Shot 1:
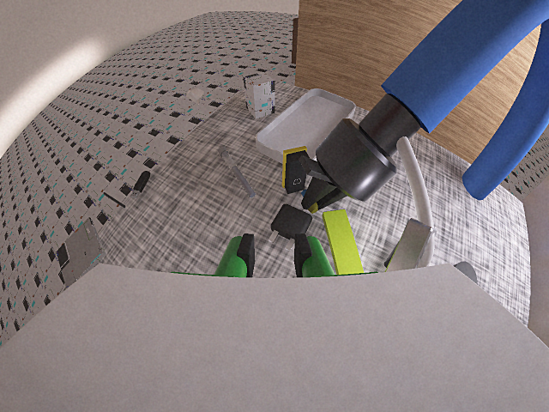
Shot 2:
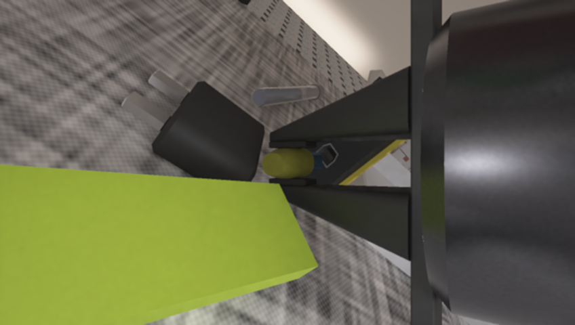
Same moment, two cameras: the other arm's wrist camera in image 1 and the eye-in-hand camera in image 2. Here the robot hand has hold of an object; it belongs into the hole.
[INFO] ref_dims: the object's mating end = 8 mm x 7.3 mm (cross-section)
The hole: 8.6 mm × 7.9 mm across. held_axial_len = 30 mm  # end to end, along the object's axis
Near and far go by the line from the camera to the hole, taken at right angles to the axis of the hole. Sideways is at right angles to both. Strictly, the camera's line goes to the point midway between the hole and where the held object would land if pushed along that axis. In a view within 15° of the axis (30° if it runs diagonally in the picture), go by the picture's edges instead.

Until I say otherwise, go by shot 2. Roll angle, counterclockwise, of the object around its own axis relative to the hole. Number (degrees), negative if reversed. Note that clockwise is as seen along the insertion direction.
-37
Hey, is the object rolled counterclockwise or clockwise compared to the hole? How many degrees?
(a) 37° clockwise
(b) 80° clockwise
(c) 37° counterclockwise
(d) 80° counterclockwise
a
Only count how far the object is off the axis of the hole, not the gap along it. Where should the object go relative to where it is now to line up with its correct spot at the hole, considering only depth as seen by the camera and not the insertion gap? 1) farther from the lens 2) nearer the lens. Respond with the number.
1
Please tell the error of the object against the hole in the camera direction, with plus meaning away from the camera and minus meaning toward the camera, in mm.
-2.6 mm
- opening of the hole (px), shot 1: (297, 181)
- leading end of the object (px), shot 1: (304, 191)
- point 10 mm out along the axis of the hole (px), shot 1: (300, 187)
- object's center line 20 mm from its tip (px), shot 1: (311, 204)
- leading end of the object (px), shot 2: (315, 161)
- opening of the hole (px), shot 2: (327, 154)
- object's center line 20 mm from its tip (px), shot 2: (289, 163)
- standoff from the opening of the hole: 17.2 mm
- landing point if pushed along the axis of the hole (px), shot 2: (332, 159)
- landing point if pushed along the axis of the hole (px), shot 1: (299, 180)
